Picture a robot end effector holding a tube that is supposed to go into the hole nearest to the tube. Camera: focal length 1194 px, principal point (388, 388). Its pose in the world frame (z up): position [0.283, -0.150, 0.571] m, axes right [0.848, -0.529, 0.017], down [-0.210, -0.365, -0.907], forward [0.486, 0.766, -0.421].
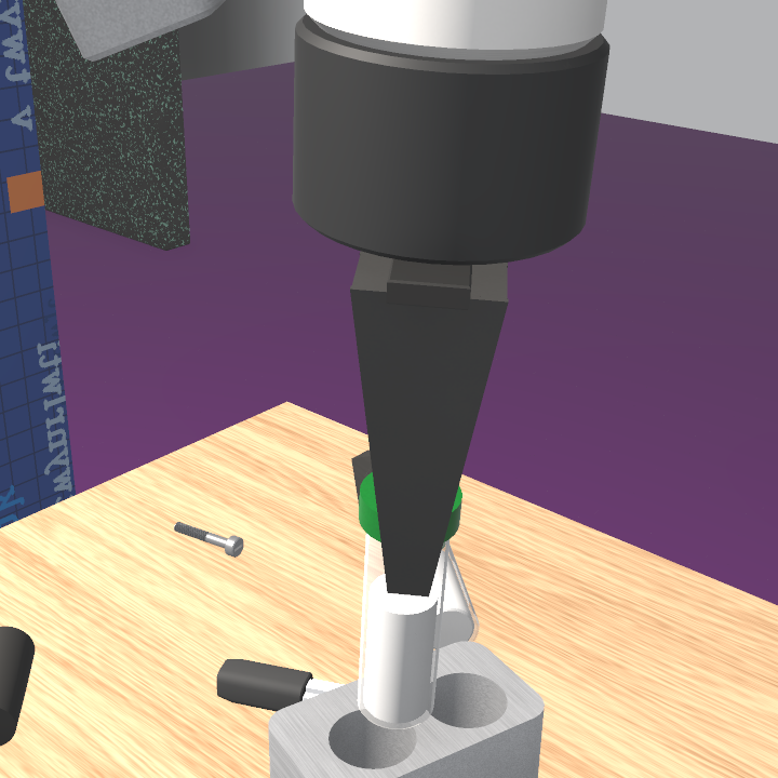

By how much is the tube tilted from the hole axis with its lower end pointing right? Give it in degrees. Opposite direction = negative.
-2

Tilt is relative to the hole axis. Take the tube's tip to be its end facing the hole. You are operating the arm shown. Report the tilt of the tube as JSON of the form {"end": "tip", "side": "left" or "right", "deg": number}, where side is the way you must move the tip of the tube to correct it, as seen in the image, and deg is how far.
{"end": "tip", "side": "right", "deg": 2}

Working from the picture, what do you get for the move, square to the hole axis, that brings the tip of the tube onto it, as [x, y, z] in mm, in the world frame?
[-9.5, -1.4, 0.0]

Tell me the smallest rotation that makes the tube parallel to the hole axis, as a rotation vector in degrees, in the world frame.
[-5, 0, 0]

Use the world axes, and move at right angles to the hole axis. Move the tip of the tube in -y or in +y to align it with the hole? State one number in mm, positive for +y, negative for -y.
-1.4

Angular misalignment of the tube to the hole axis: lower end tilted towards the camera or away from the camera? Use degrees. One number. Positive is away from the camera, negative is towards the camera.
4

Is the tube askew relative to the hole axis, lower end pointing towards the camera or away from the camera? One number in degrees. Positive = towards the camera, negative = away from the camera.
-4

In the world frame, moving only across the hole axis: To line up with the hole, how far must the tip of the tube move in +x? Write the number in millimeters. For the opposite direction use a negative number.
-9.5

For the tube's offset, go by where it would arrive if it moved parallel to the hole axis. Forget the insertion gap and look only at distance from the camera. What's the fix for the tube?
Move it toward the camera.

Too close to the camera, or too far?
Too far.
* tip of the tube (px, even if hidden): (395, 703)
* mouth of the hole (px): (372, 737)
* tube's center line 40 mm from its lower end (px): (402, 607)
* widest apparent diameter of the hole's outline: 88 px
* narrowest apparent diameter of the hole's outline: 60 px
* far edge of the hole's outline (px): (373, 708)
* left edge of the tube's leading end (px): (361, 702)
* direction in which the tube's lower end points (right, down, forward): [-0.05, 0.87, 0.48]
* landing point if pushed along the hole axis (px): (395, 725)
